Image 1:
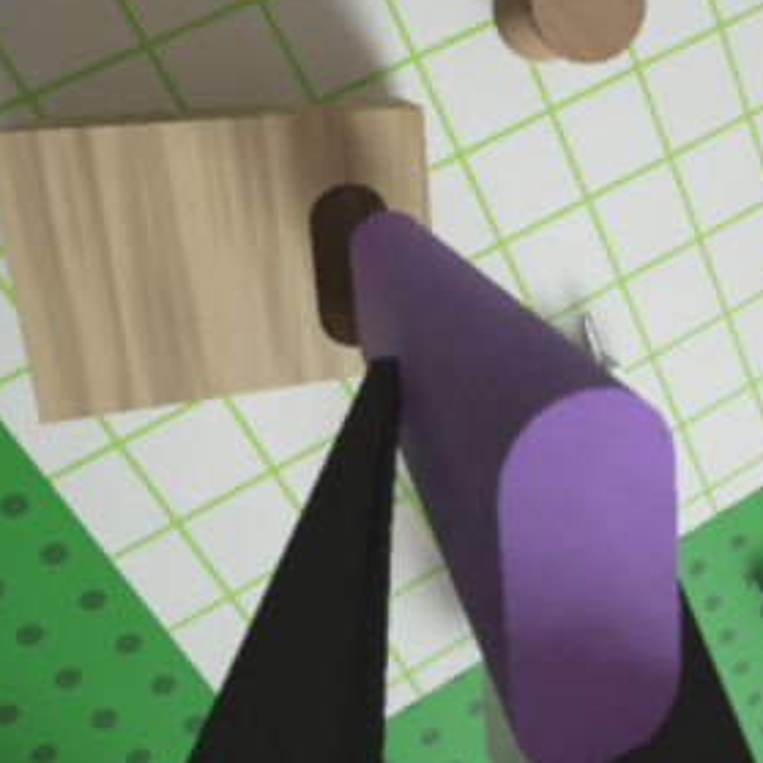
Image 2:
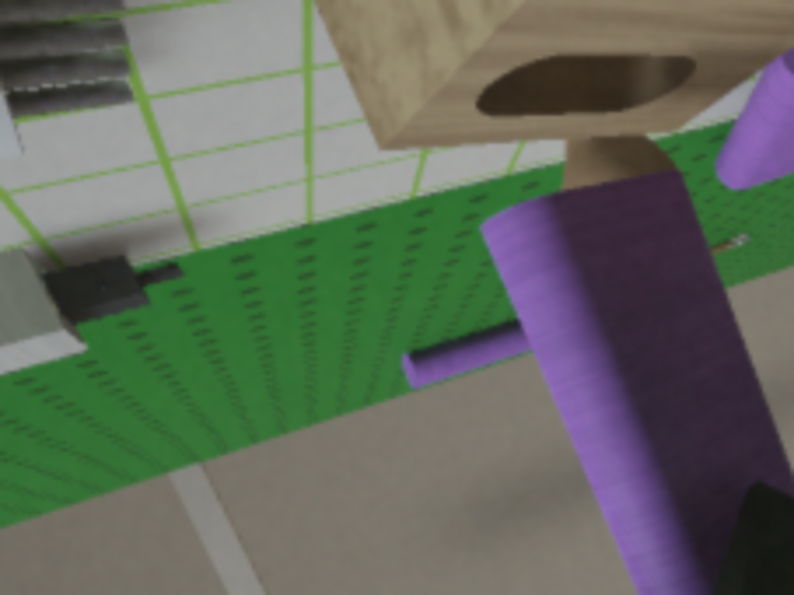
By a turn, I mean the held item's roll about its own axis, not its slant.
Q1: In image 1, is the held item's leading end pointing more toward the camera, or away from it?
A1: away
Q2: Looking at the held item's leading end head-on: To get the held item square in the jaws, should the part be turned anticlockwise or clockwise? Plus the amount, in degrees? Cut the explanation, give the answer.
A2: anticlockwise, 3°
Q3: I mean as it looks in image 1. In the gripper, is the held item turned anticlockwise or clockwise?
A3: anticlockwise
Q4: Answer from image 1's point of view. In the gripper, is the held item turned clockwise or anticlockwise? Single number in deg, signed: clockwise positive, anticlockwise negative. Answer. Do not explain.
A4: -3
